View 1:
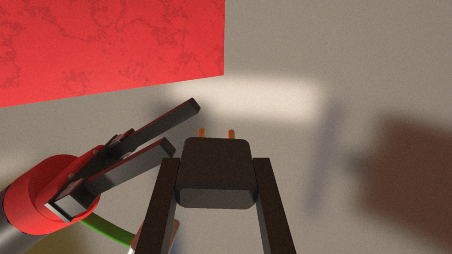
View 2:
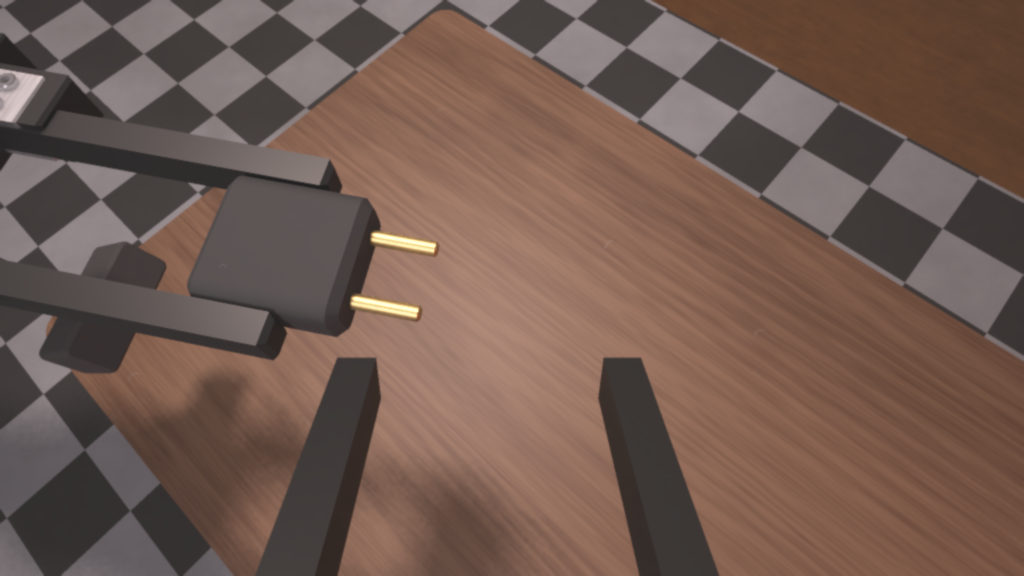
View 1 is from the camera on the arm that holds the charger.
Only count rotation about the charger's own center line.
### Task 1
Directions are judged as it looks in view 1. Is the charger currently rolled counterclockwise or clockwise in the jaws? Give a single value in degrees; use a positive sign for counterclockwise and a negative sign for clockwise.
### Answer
-3
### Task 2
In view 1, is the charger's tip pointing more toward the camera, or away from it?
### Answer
away
